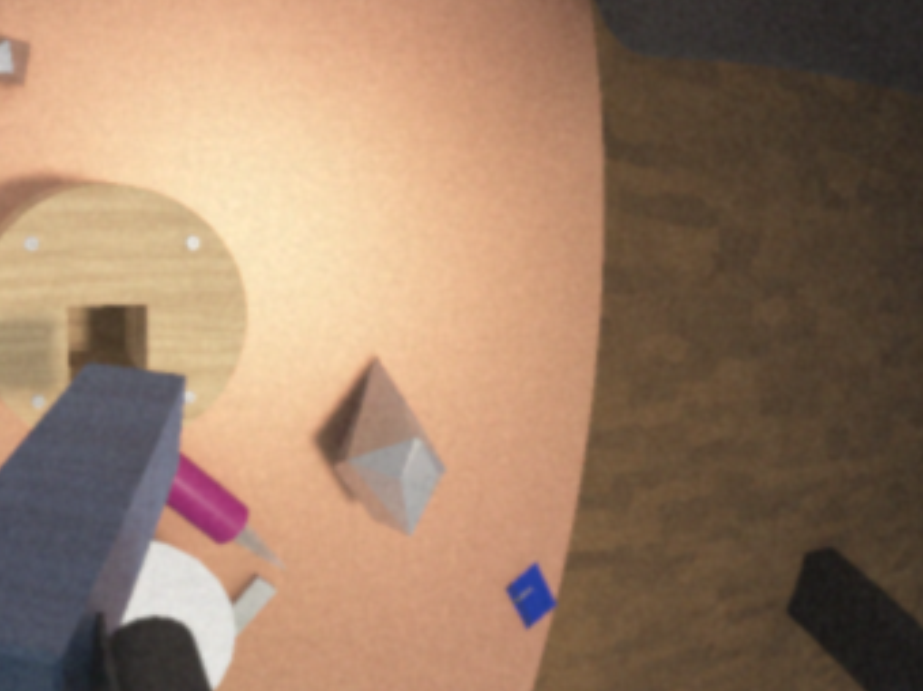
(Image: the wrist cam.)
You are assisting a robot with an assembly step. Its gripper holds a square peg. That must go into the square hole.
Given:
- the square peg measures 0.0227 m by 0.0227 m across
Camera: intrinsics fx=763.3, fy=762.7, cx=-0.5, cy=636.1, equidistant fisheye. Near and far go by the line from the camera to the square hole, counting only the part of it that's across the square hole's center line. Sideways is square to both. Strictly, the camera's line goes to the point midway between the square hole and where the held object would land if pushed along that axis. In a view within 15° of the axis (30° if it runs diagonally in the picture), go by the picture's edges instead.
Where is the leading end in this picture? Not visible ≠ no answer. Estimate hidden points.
[135, 413]
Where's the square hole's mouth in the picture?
[108, 344]
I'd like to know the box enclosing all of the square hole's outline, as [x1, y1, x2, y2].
[67, 305, 147, 382]
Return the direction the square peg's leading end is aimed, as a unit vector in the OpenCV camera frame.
[0.34, -0.59, 0.74]
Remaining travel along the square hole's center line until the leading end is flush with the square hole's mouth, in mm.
Hard to tell at this size: roughly 38 to 62 mm. A closer look would settle it.
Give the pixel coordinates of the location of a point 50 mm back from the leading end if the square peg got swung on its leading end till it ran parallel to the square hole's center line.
[185, 505]
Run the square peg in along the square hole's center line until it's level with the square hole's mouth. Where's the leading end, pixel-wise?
[102, 356]
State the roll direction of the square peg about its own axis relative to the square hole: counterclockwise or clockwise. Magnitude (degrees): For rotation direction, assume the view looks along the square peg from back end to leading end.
Clockwise, 2 degrees
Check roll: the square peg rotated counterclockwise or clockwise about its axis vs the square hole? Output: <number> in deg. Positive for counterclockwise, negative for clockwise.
-2
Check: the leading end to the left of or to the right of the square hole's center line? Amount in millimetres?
Left, 3.5 mm
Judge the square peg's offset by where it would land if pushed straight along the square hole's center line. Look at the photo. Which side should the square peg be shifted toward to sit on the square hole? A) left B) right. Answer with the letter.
B
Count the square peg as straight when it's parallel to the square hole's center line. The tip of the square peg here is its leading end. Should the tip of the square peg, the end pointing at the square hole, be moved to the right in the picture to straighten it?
No
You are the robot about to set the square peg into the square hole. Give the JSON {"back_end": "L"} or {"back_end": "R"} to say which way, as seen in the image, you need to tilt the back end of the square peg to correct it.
{"back_end": "R"}
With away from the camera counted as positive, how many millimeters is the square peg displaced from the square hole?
2.5 mm
